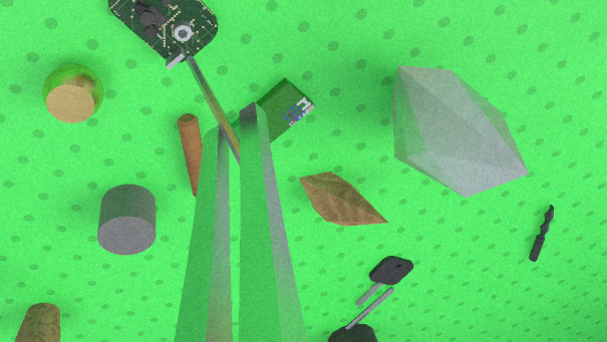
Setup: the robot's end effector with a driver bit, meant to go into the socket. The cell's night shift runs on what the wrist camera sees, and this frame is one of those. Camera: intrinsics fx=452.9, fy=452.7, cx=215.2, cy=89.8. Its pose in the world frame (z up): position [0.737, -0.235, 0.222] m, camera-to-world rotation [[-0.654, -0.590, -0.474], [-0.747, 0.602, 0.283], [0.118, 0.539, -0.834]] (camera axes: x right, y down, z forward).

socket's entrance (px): (182, 33)

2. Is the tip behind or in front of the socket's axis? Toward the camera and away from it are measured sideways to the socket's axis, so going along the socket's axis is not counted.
behind

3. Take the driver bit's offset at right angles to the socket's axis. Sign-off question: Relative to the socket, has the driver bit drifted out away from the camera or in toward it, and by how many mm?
Out away from the camera, 7.1 mm

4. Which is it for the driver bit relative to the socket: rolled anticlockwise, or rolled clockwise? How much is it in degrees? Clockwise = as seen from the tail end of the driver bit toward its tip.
Hard to tell from this view: somewhere between 11° clockwise and 19° anticlockwise. A closer look or another angle would help.
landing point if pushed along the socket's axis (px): (188, 47)

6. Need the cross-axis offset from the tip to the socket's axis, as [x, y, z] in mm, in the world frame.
[6.7, -2.9, 0.0]
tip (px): (190, 59)

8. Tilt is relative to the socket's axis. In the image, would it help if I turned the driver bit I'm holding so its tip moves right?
Yes

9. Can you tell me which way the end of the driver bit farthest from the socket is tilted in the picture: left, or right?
Right
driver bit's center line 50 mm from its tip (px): (222, 120)

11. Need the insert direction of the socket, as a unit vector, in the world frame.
[0.00, 0.00, -1.00]

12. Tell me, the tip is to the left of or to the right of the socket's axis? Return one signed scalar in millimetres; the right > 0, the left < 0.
1.6

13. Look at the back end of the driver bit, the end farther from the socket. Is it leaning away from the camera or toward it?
Toward it

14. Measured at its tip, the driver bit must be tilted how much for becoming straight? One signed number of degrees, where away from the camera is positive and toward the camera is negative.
-2°

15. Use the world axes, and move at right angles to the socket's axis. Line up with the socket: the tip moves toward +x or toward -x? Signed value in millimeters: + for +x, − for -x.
6.7
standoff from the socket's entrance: 11.5 mm
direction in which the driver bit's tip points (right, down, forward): [-0.27, -0.48, 0.83]
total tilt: 9°
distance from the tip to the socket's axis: 7.3 mm
